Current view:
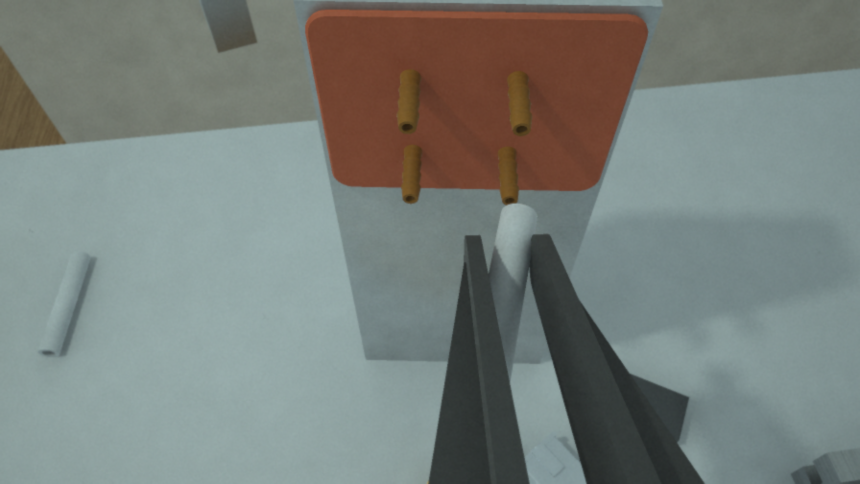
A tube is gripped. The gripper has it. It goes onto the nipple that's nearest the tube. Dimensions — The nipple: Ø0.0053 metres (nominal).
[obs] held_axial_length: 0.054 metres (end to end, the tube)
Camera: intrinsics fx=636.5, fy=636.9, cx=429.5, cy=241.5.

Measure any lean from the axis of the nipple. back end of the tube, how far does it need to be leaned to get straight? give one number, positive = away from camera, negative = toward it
+2°
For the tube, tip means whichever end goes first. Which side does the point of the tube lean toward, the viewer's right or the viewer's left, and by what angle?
The viewer's right, 11°
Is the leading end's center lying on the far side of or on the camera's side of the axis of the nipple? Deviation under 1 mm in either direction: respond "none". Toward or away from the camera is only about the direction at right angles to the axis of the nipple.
camera's side
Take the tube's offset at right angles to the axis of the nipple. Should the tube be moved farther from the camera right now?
Yes
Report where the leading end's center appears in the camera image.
(519, 214)
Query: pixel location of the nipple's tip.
(510, 200)
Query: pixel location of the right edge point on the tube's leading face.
(537, 215)
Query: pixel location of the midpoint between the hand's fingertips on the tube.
(503, 250)
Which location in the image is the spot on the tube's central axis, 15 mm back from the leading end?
(510, 264)
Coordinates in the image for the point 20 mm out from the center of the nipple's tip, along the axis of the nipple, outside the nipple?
(513, 265)
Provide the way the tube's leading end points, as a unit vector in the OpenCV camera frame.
[0.22, -0.80, 0.56]
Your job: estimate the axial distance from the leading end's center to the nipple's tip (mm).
9
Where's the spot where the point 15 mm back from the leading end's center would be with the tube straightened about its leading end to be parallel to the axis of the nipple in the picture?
(522, 265)
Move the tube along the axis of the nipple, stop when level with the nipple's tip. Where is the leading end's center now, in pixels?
(517, 185)
